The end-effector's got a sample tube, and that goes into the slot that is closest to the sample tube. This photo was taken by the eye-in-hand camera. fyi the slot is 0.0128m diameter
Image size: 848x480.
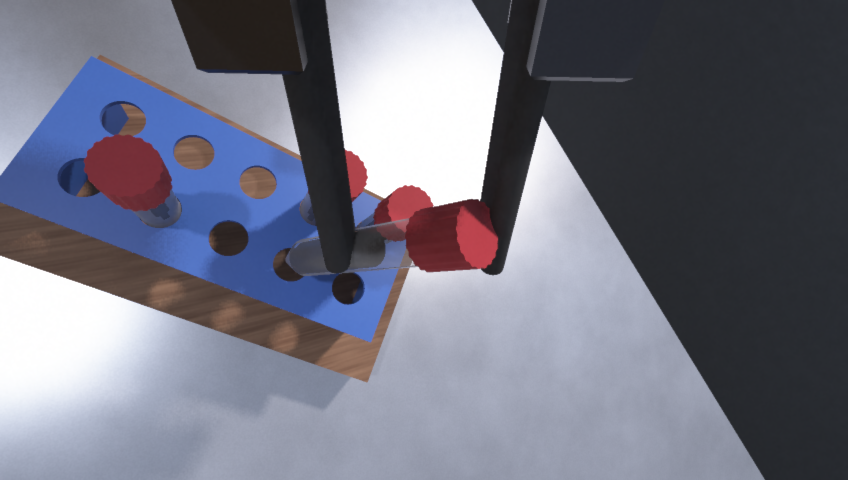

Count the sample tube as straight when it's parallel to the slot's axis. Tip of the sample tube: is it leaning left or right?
Left.
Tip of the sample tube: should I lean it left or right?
Right.
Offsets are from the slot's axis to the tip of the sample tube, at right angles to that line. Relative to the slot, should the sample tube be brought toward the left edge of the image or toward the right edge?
It should be brought toward the right edge.
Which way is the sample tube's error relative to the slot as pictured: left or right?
Left
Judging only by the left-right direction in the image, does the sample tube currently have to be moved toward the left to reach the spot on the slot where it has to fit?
No
